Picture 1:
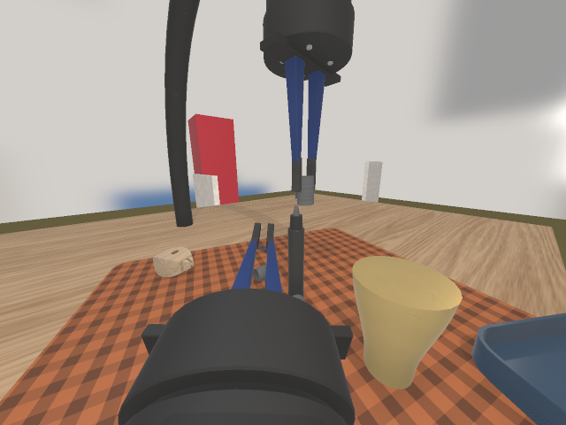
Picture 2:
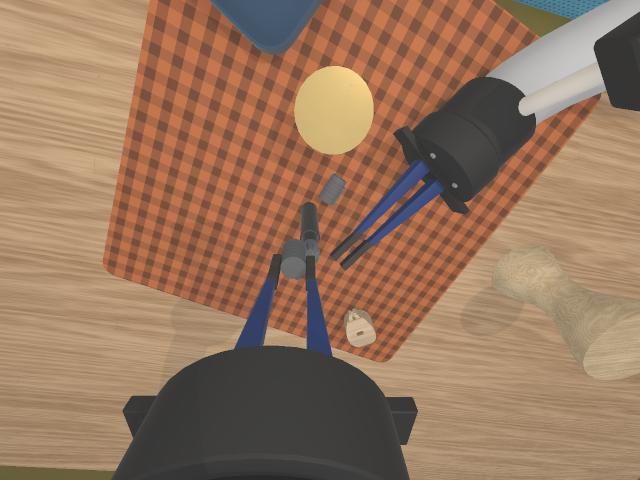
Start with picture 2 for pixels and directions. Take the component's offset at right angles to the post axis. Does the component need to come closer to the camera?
No.
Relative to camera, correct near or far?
Far
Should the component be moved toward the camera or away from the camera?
away from the camera
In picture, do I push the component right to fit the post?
Yes
